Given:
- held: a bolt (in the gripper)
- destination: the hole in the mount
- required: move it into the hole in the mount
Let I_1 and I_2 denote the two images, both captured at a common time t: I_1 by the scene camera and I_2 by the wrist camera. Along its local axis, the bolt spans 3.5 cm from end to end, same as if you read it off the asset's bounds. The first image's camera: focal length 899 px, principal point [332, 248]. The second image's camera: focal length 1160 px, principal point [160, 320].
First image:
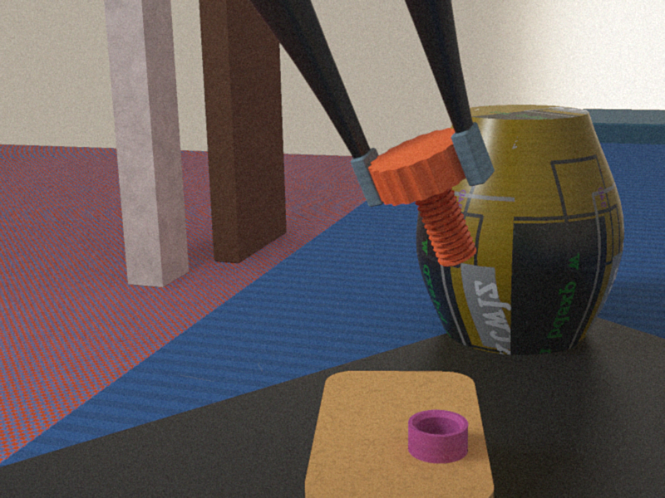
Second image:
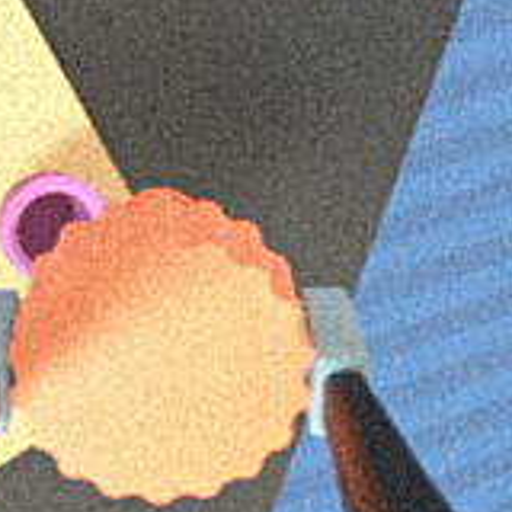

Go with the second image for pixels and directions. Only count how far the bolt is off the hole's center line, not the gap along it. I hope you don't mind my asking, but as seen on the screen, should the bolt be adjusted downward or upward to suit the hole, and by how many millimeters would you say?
Downward, 6.6 mm
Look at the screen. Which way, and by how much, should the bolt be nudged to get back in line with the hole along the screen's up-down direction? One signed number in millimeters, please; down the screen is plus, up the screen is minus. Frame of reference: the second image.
+6.6 mm
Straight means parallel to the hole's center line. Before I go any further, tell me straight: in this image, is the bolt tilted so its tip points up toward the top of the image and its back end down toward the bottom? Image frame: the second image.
Yes
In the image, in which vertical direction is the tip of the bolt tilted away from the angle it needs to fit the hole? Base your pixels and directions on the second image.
Up
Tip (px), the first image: [458, 257]
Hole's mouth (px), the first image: [438, 422]
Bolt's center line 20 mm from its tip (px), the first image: [434, 196]
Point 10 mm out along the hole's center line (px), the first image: [438, 392]
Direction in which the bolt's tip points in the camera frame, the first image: [0.38, 0.87, 0.31]
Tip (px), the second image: [159, 232]
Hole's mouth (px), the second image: [57, 231]
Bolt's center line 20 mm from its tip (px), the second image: [159, 305]
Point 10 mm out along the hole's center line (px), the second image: [70, 240]
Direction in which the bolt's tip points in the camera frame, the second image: [0.00, -0.46, 0.89]
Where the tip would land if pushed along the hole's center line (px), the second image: [73, 191]
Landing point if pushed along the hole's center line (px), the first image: [455, 416]
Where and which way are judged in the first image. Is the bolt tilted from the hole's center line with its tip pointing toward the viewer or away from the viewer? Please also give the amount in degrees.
Away, 7°
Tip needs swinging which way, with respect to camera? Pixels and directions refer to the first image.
Toward the camera.
